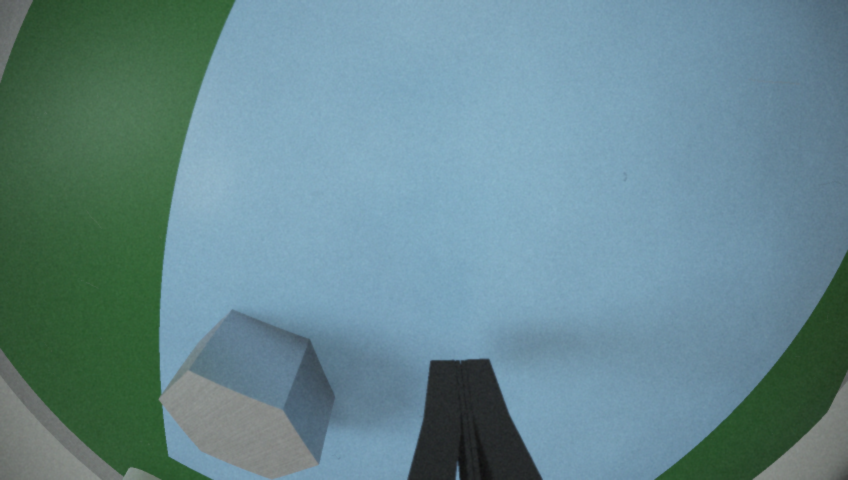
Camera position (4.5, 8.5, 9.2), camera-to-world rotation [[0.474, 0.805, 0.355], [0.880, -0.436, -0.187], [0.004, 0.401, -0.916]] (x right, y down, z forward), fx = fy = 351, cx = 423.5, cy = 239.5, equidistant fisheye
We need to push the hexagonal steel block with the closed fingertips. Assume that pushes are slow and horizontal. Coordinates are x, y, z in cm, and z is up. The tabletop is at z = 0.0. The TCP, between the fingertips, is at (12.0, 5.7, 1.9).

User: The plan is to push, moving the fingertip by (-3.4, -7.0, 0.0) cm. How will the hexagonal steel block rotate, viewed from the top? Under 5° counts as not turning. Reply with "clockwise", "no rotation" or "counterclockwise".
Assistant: counterclockwise
